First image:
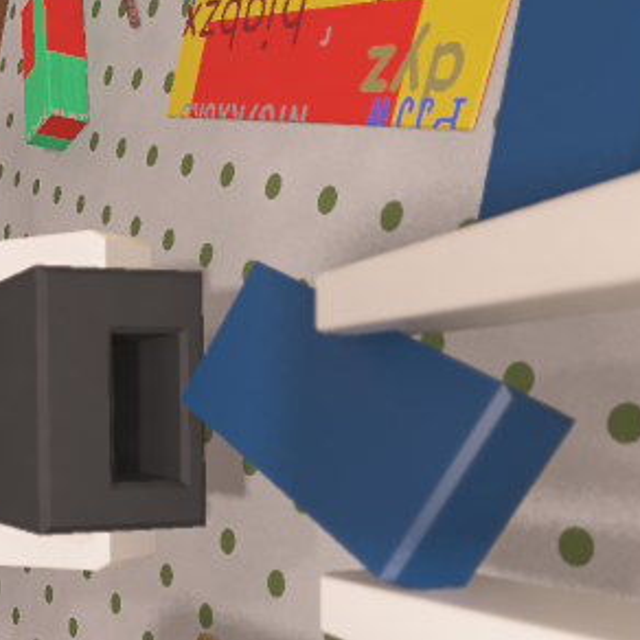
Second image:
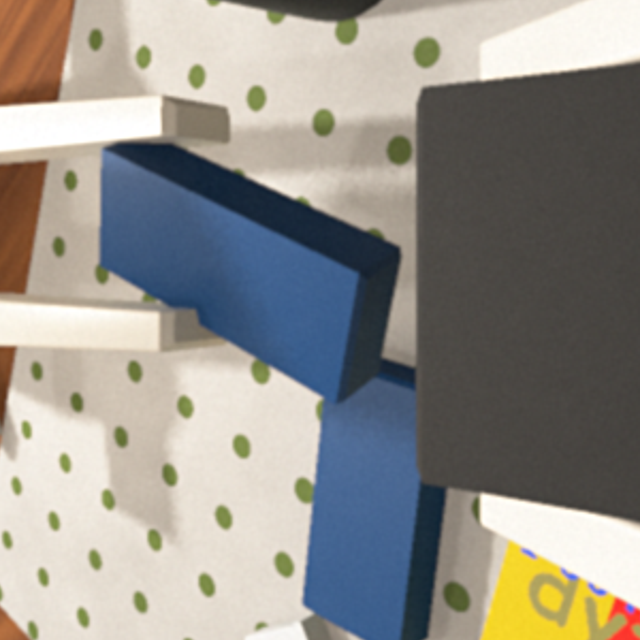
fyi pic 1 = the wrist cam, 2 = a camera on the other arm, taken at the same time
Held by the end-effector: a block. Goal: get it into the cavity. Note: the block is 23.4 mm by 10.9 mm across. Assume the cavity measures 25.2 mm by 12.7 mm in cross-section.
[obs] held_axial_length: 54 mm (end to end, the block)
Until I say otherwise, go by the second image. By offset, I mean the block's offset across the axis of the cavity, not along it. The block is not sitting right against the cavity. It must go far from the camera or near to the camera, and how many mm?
Near to the camera, by 6.6 mm.

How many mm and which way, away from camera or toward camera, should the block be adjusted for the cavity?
6.6 mm toward the camera.

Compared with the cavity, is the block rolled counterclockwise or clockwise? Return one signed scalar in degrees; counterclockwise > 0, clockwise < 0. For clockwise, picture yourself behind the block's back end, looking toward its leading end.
-21

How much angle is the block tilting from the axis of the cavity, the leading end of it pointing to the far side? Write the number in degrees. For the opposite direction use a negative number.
5

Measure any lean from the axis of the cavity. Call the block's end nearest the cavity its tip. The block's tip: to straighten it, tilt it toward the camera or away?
Toward, by 5°.

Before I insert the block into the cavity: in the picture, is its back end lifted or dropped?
Lifted

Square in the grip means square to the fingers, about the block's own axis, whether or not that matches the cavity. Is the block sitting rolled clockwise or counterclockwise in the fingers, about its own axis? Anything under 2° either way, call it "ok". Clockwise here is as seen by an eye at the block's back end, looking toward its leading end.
Clockwise

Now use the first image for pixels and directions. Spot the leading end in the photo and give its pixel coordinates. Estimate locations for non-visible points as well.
x=243, y=342

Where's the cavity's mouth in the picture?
x=149, y=407

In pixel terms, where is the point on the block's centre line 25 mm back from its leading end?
x=330, y=401

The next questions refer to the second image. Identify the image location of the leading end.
x=373, y=329

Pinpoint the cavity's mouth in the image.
x=483, y=268

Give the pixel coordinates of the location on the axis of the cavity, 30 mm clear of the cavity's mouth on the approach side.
x=291, y=264

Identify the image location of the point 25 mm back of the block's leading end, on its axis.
x=243, y=262

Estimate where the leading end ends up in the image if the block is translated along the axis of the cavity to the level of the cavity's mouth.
x=502, y=339

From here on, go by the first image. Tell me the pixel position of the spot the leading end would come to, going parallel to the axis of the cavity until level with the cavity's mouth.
x=180, y=351

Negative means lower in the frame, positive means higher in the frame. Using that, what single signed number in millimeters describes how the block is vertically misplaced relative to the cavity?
+8.8 mm

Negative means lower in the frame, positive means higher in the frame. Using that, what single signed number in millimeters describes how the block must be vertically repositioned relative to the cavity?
-8.8 mm
